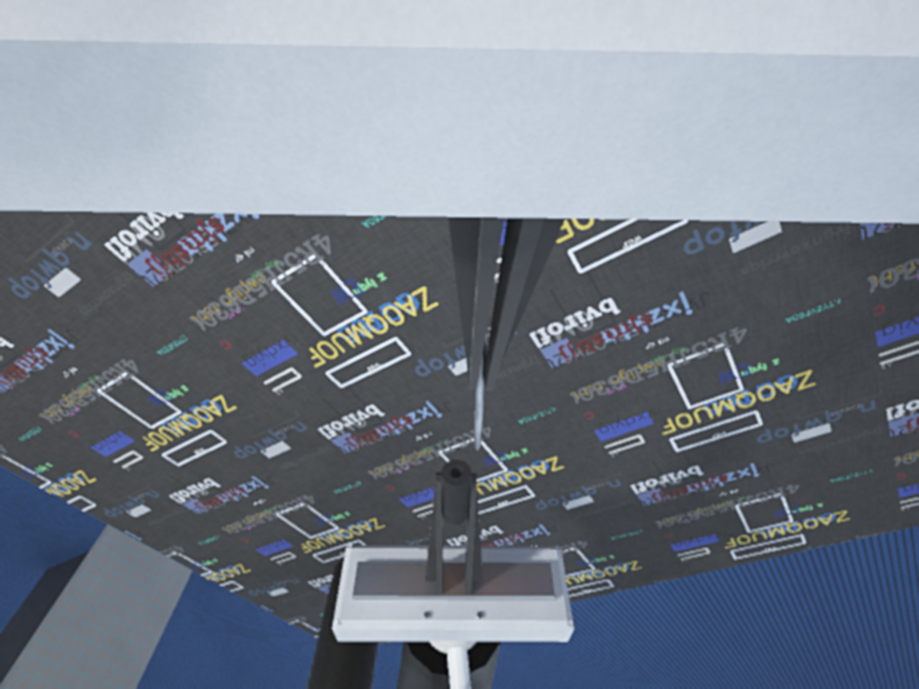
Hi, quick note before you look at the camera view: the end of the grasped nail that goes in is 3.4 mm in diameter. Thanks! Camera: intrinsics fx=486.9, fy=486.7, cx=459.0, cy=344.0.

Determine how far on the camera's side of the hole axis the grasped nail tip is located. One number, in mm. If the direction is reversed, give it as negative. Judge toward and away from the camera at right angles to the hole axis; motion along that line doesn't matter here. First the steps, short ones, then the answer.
Tip at (477, 450), hole at (456, 472)
Gap along the axis ≈ 22.1 mm
Pushed straight in, it lands at (475, 477)
Its miss has a component of 4.3 px nearer to the camera
Scale that way ≈ 1.79 px/mm
Offset = 4.3 / 1.79 = 2.4 mm
So: 2.4

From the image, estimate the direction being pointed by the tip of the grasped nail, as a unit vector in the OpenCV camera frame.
[-0.01, 0.75, 0.67]

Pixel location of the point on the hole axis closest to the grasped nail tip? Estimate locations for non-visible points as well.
(456, 444)

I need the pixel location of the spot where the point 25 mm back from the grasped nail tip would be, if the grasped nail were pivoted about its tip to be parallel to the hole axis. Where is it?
(479, 414)

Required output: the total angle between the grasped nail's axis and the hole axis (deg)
1
